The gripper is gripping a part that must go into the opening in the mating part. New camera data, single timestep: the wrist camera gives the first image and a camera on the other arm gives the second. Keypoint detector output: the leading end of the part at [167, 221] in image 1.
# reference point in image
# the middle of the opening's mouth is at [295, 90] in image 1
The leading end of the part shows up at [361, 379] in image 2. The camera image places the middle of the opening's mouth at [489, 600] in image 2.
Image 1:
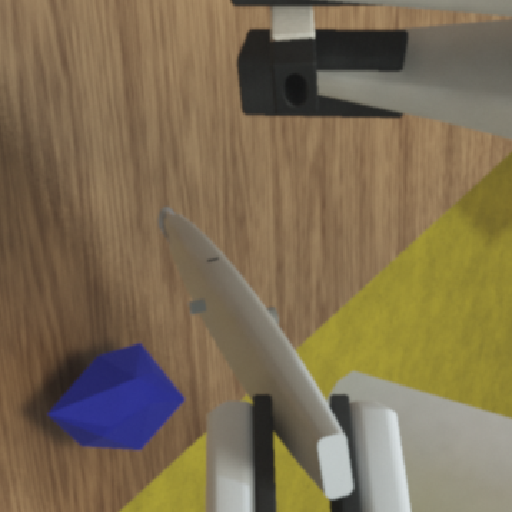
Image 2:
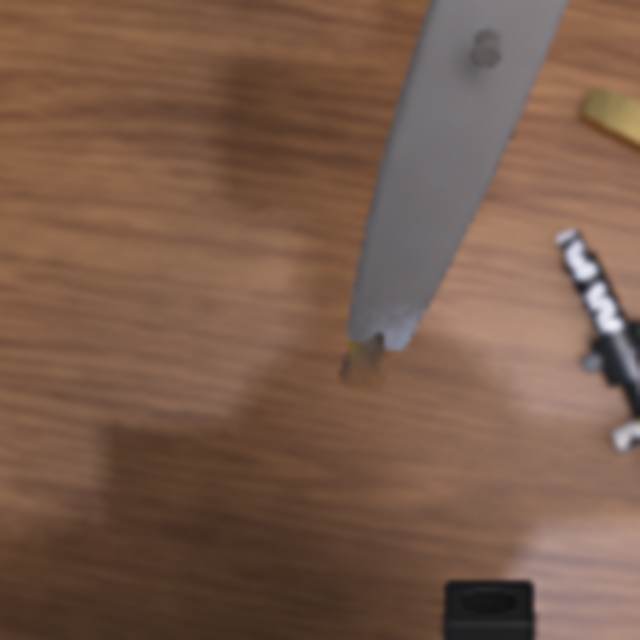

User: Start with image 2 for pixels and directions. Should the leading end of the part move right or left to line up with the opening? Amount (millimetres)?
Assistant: 11.0 mm right

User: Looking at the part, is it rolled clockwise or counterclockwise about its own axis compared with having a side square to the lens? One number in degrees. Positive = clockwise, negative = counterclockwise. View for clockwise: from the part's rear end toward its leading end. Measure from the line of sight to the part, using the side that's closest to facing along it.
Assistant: -8.9

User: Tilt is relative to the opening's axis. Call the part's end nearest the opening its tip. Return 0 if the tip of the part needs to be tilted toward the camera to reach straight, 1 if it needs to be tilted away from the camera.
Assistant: 0

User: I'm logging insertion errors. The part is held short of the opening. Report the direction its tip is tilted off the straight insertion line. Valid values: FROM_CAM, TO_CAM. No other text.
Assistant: FROM_CAM

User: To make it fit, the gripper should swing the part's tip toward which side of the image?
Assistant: Right

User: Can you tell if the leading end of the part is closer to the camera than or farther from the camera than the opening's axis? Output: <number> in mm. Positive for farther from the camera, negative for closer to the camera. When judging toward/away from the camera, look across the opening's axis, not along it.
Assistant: 19.5

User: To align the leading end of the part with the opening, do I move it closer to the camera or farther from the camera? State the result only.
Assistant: closer

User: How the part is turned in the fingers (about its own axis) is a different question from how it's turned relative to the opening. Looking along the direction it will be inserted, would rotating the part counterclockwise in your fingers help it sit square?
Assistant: No
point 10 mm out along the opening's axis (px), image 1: [296, 128]
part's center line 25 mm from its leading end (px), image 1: [207, 279]
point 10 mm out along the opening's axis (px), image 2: [489, 510]
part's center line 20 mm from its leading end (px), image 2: [414, 228]
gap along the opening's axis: 11.7 mm
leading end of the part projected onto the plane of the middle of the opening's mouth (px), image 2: [368, 478]
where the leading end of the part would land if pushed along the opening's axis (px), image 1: [173, 174]
